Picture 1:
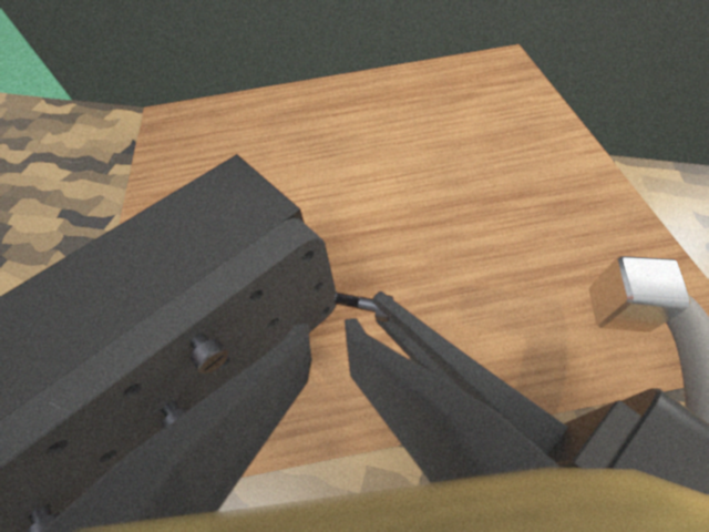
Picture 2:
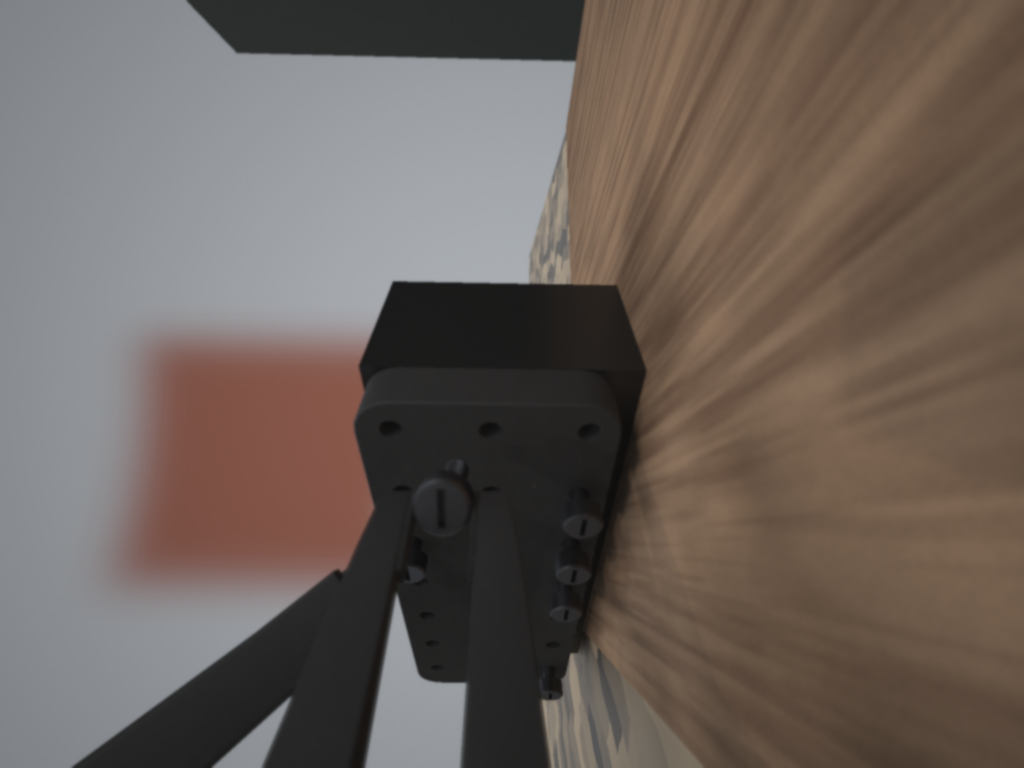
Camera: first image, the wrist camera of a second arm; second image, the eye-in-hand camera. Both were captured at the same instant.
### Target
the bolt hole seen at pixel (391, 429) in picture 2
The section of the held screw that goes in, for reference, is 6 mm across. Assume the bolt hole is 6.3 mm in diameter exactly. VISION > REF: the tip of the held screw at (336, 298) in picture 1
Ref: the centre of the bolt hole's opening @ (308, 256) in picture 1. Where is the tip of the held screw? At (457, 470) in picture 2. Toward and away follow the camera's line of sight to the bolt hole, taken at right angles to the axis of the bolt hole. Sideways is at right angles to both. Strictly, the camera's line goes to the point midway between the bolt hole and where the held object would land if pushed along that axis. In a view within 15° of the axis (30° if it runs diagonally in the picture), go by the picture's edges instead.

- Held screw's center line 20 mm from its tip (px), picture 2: (444, 500)
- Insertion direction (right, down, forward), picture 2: [0.00, -0.64, 0.77]
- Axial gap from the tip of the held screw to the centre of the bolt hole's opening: 13.8 mm
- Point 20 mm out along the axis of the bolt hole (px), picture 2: (374, 491)
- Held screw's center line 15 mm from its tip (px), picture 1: (369, 304)
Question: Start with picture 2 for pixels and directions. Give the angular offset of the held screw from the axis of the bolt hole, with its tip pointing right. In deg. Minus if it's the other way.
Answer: 8.0
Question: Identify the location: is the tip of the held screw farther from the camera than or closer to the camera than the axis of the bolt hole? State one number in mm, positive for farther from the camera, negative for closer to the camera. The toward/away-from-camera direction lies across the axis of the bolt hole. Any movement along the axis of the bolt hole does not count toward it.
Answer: -4.6
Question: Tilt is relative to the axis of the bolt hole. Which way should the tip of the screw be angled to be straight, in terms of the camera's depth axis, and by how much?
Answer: Toward the camera, 31.7°
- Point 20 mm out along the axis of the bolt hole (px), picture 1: (340, 286)
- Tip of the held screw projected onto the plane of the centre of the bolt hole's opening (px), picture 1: (316, 278)
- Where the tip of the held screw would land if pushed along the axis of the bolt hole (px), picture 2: (461, 429)
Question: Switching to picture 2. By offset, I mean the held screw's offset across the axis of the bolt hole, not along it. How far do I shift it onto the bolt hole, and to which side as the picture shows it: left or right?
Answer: 17.9 mm to the left
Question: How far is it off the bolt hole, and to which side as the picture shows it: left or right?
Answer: 17.9 mm to the right
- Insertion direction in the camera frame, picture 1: [-0.67, -0.60, 0.44]
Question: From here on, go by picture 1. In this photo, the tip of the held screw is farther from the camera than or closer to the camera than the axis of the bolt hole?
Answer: Farther
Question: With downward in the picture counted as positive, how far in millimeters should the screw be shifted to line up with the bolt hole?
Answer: -4.5 mm
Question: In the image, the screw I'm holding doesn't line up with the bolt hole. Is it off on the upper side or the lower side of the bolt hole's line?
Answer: lower
